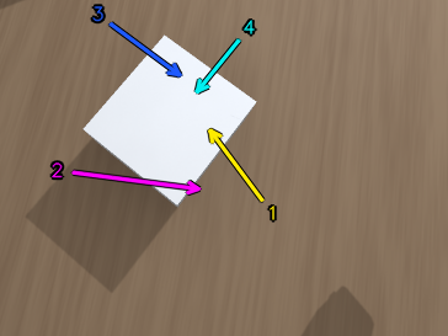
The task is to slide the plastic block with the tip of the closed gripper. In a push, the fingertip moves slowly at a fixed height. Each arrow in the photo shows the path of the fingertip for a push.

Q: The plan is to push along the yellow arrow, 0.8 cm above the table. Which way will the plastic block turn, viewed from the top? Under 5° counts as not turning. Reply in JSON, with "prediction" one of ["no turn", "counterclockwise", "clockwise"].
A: {"prediction": "counterclockwise"}

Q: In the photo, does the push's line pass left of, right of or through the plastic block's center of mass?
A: Right of it
